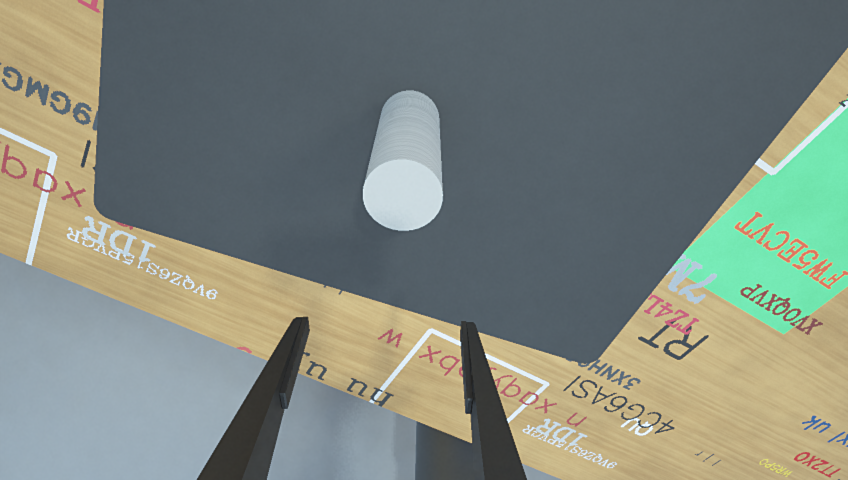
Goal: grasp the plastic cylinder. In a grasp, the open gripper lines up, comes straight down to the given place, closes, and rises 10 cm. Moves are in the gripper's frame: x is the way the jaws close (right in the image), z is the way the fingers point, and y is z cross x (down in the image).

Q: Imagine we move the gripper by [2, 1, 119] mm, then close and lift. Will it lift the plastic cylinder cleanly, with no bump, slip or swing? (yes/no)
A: yes
